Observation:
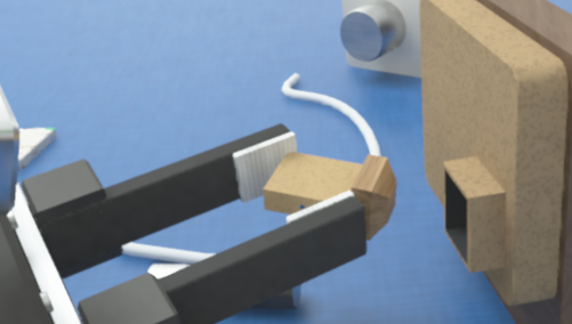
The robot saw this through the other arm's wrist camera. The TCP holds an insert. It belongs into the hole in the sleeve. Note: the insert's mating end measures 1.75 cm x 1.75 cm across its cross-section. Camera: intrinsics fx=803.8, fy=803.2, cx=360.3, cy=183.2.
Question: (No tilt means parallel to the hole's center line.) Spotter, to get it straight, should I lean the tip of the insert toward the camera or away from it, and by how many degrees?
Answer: Away from the camera, 21°
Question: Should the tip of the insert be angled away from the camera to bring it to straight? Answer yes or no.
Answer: yes
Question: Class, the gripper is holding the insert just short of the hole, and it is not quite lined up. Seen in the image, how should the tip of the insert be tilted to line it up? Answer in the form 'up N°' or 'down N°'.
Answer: up 20°
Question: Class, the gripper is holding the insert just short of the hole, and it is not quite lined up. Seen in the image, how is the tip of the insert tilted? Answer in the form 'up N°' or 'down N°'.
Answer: down 20°
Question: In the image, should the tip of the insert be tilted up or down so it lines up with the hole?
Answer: up
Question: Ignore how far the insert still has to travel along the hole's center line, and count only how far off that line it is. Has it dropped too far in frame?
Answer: No
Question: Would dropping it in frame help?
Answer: Yes
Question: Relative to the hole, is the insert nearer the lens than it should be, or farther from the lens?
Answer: Farther
